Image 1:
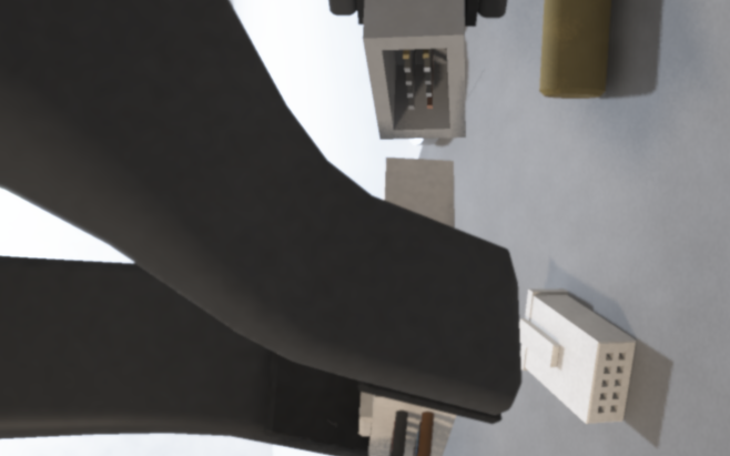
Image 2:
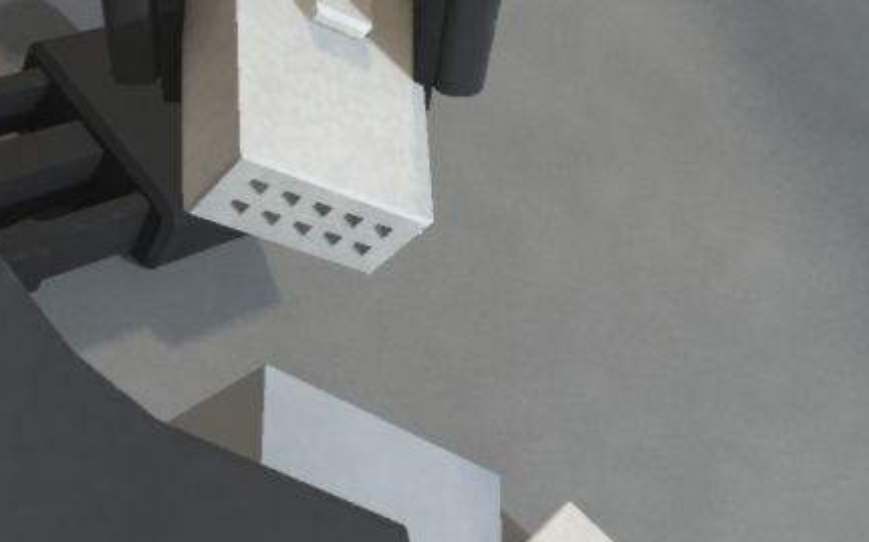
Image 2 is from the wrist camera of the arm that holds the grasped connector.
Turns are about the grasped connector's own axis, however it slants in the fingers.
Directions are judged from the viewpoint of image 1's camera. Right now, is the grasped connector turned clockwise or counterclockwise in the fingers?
counterclockwise
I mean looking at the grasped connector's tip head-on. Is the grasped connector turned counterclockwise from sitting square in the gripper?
no
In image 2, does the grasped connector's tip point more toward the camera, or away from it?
toward
